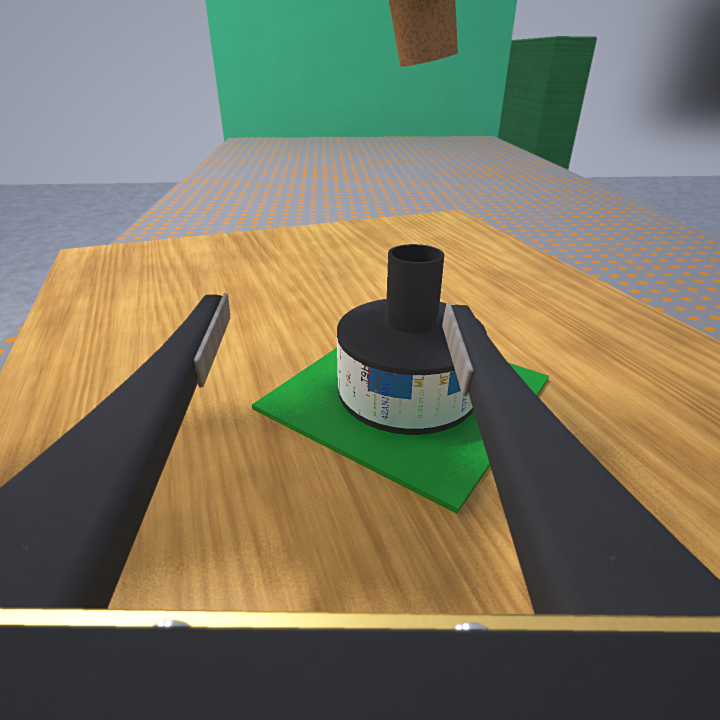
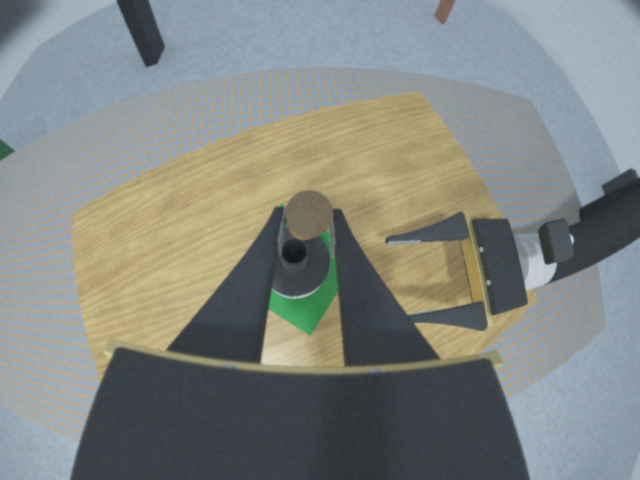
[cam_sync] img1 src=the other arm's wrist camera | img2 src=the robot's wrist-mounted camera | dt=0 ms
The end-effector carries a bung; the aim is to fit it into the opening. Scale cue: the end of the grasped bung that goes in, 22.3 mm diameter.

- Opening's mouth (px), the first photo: (416, 253)
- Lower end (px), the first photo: (428, 59)
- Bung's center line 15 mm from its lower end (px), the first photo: (423, 9)
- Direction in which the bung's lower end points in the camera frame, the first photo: [0.21, 0.81, 0.55]
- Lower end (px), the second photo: (304, 222)
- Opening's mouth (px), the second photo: (293, 251)
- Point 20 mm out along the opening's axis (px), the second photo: (293, 245)
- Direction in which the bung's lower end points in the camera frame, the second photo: [-0.14, 0.07, 0.99]
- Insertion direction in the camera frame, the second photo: [-0.09, 0.28, 0.96]
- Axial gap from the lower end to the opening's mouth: 75.6 mm
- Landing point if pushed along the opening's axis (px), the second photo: (301, 251)
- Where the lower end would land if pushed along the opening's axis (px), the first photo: (415, 258)
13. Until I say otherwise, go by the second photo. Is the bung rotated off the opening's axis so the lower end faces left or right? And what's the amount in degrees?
Left, 3°
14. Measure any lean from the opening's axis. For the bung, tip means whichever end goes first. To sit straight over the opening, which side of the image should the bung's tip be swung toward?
Right
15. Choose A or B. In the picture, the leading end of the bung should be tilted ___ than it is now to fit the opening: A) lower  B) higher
A
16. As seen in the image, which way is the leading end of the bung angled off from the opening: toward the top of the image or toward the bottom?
top
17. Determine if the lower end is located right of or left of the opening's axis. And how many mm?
Right, 6.9 mm
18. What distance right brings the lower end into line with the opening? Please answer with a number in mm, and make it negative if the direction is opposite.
-6.9
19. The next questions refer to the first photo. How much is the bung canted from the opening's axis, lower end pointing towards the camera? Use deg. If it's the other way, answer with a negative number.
-4
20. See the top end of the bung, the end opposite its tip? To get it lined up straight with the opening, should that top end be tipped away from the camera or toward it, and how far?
Away from the camera, 4 degrees.
